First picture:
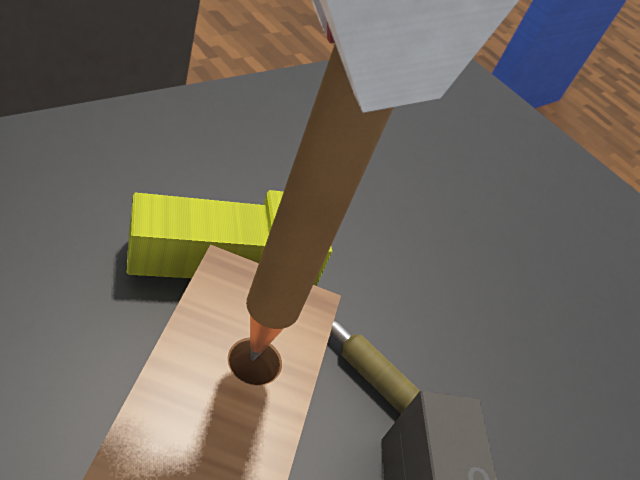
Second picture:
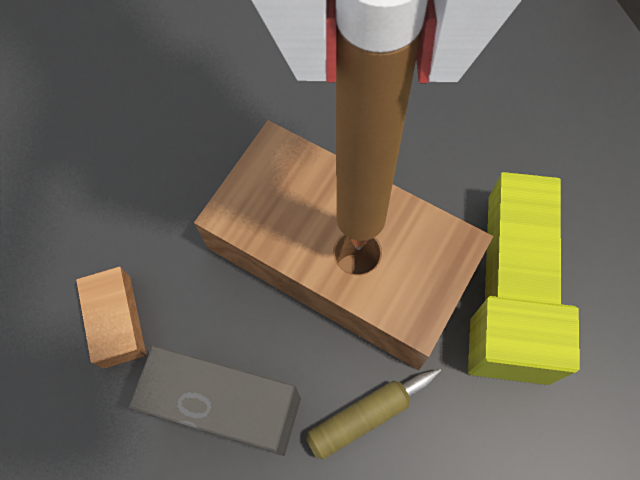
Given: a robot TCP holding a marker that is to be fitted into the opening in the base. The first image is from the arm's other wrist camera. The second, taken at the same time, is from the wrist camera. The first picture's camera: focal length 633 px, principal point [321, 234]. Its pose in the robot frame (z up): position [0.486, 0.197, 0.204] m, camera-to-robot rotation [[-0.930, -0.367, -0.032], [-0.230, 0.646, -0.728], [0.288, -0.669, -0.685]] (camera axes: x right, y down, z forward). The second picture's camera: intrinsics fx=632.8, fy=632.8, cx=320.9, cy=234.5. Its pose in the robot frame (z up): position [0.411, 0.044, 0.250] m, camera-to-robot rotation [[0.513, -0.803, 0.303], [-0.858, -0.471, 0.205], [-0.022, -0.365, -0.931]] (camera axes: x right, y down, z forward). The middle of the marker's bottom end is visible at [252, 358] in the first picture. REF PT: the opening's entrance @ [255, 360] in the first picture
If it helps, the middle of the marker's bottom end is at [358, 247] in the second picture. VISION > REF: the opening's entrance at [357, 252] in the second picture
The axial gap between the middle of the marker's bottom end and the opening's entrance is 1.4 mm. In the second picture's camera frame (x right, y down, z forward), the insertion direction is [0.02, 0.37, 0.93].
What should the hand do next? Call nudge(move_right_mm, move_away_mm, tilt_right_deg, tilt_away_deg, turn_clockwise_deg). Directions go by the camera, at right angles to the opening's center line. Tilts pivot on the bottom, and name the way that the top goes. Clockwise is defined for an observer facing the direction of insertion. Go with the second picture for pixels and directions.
nudge(-0.1, -1.2, 0, 0, 0)
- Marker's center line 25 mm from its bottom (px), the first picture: [270, 313]
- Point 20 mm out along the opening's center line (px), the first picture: [269, 326]
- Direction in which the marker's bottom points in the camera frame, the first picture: [-0.29, 0.67, 0.68]
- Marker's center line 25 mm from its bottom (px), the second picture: [360, 222]
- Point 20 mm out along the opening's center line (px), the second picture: [359, 232]
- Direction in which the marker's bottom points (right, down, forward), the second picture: [0.02, 0.37, 0.93]
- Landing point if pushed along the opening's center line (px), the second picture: [358, 249]
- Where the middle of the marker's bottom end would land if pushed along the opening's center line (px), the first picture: [251, 360]
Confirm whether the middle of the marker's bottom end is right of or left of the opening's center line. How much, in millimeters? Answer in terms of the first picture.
1.1 mm left
